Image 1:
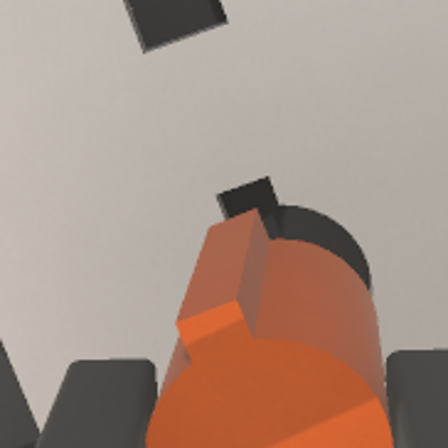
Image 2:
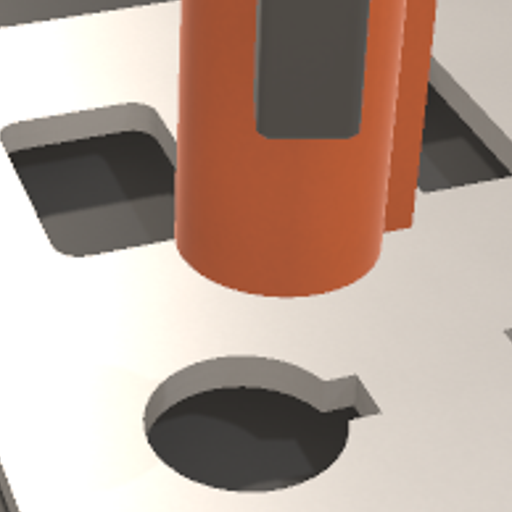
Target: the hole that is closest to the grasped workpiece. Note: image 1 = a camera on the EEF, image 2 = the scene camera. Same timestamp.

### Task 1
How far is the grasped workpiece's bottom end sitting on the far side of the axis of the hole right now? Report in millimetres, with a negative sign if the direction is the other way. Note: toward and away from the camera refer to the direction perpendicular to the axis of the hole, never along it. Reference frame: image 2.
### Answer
0.4
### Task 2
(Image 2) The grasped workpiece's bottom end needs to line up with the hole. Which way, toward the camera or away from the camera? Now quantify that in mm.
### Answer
0.4 mm toward
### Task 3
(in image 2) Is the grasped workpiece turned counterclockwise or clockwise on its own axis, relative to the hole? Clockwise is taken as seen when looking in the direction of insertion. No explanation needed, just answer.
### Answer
Counterclockwise
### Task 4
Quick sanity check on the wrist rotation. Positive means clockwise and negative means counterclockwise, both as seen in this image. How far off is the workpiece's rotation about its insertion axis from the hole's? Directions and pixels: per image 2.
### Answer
-2°
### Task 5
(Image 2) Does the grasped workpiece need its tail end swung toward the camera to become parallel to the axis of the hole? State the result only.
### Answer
Yes
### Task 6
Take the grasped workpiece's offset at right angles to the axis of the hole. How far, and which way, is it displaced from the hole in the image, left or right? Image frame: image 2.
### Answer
2.7 mm right
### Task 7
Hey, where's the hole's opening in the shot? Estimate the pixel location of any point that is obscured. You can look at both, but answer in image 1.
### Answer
(282, 292)
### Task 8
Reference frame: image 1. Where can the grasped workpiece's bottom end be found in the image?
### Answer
(281, 333)
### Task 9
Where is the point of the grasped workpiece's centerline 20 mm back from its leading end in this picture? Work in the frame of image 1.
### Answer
(276, 389)
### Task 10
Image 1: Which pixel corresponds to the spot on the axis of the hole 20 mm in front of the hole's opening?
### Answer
(283, 338)
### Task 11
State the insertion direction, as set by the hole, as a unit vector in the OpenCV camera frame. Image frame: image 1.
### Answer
[-0.06, -0.18, 0.98]
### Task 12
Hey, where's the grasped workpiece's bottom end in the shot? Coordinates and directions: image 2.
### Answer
(277, 237)
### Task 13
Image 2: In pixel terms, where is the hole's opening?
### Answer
(246, 420)
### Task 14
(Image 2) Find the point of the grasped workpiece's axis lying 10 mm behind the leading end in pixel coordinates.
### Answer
(282, 160)
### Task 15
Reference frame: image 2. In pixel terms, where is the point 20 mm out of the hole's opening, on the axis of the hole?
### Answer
(251, 285)
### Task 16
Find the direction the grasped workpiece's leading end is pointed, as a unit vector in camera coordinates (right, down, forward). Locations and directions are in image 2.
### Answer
[-0.01, 0.85, 0.53]
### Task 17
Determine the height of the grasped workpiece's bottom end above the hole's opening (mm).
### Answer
26.4
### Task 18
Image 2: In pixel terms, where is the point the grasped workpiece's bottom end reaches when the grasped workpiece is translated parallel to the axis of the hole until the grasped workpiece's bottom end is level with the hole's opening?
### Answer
(269, 419)
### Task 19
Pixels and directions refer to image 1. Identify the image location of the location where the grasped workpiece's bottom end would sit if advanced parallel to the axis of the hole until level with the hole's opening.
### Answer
(280, 273)
